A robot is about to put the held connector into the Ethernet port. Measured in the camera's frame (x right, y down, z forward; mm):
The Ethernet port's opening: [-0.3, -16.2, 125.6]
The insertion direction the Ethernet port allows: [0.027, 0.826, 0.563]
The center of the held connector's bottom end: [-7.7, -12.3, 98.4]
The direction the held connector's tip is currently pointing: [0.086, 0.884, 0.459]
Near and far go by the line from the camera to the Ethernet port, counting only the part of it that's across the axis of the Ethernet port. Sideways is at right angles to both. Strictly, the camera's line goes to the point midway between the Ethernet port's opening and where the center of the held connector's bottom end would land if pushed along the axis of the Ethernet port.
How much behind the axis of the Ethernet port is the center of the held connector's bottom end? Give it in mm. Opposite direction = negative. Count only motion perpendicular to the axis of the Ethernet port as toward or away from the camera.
-24
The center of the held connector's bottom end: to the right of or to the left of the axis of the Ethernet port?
left
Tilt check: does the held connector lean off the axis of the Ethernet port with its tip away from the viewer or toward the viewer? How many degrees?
toward, 7°
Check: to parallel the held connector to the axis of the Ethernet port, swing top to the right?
yes
